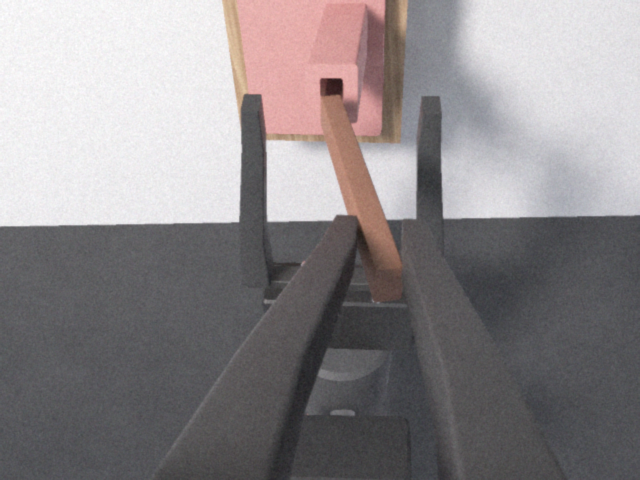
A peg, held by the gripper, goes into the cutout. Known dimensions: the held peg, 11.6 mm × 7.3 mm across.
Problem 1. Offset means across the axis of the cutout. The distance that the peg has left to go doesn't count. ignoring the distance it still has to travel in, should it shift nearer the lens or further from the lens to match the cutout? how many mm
nearer the lens, 3 mm

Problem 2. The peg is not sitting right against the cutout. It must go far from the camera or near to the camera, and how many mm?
Near to the camera, by 3 mm.

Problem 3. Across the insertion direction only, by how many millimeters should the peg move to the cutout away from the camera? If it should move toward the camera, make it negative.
-3 mm

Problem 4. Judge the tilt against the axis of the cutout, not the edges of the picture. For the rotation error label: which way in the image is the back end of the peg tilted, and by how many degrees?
Right, 16°

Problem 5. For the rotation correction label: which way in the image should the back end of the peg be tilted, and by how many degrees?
Left, 16°

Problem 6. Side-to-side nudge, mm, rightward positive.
-1 mm

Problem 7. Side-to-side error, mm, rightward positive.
1 mm

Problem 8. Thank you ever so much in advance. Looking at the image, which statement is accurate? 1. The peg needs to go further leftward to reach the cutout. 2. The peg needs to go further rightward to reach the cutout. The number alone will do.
1
